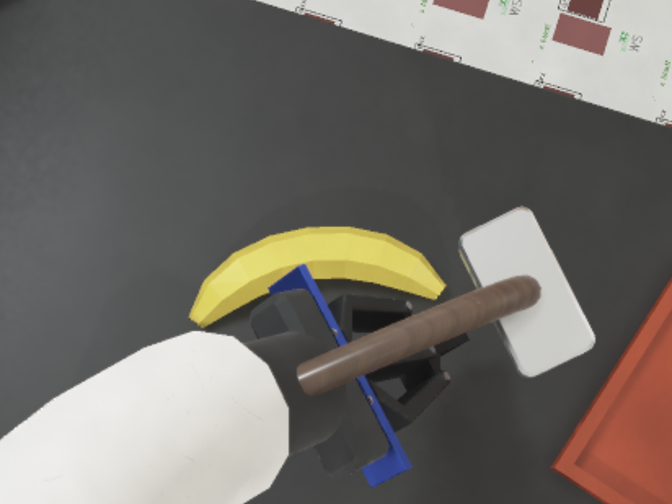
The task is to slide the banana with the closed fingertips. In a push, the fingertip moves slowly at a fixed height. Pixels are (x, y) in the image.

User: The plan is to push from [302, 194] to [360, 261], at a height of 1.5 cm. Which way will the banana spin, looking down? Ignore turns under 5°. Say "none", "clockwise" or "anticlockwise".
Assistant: clockwise
